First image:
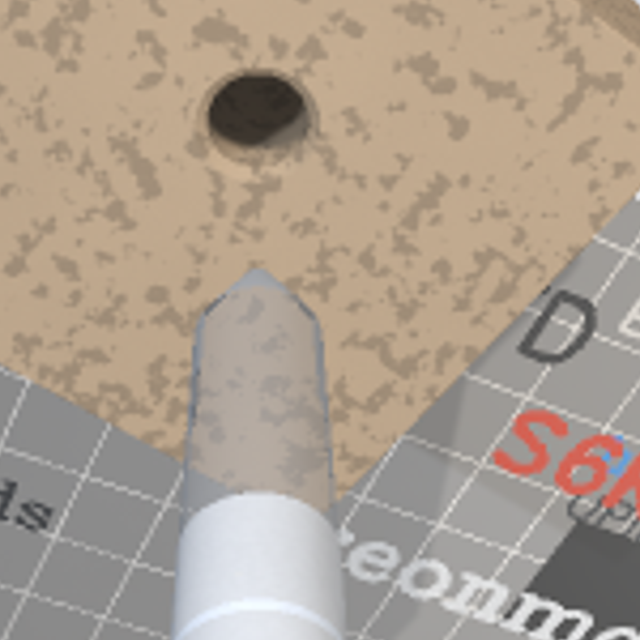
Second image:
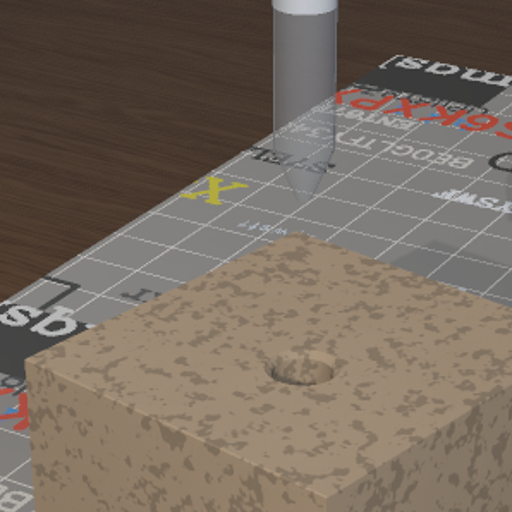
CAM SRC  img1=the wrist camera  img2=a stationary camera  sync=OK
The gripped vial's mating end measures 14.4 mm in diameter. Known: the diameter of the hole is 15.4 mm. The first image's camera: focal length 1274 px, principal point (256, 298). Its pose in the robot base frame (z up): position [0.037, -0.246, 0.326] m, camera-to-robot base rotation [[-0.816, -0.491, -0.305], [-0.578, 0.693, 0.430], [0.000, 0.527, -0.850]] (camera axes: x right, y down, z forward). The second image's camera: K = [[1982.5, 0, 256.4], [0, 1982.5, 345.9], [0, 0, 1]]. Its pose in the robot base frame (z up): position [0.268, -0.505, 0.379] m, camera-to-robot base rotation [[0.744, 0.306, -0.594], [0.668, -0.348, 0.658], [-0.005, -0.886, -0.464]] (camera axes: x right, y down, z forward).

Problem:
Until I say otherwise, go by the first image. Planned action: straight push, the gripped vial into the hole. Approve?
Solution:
Yes. It's lined up and straight, so slide it straight in.
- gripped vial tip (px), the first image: (258, 281)
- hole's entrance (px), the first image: (257, 126)
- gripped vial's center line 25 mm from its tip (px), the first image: (258, 407)
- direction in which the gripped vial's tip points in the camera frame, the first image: [0.00, -0.53, 0.85]
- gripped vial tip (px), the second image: (303, 198)
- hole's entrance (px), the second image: (302, 367)
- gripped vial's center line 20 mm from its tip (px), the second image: (304, 118)
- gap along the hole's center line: 44.3 mm
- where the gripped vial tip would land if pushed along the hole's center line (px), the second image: (302, 366)
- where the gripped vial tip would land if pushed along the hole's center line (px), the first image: (257, 128)
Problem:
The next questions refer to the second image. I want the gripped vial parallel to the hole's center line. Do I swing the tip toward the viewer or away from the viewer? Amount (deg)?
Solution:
0°
